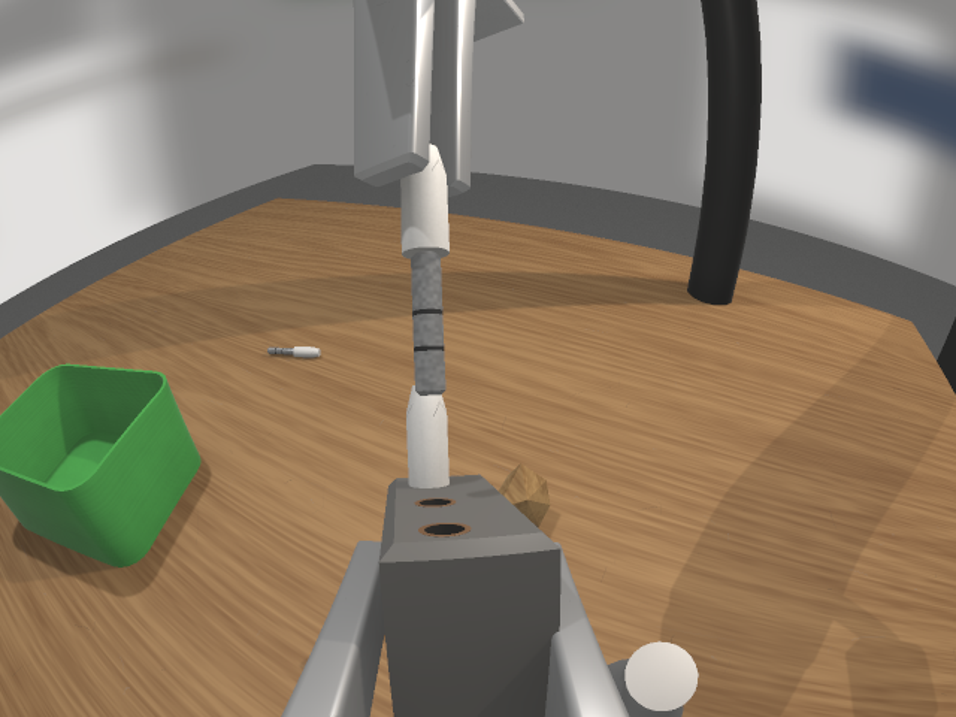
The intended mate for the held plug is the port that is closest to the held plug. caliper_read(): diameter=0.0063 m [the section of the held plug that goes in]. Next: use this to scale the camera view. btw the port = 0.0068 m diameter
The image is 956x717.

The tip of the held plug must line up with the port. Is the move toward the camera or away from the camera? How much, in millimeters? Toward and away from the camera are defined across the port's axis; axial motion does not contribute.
0.1 mm away
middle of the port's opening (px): (435, 502)
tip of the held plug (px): (430, 395)
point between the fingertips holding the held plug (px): (414, 186)
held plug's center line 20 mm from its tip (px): (427, 299)
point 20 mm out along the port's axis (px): (431, 407)
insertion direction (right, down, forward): [0.03, 1.00, -0.06]
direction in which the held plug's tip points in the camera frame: [0.04, 1.00, -0.05]

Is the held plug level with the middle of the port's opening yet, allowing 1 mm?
no
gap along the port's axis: 22.6 mm
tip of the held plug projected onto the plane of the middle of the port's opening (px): (434, 502)
